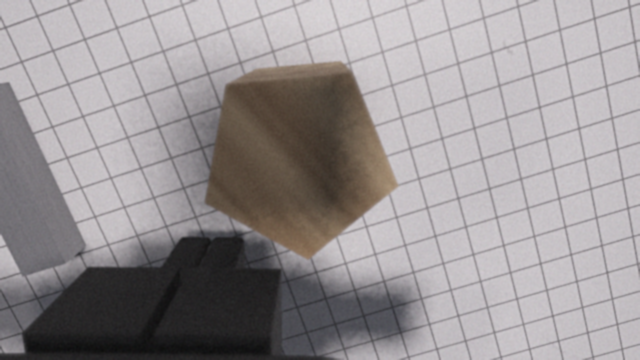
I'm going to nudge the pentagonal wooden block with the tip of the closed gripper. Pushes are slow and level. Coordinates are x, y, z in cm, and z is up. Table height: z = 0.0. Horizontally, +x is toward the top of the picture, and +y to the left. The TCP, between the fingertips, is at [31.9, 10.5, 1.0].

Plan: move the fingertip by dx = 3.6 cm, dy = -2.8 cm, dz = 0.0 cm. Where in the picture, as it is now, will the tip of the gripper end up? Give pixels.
[321, 138]

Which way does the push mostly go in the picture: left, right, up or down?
up

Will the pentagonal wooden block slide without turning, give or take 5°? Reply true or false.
false
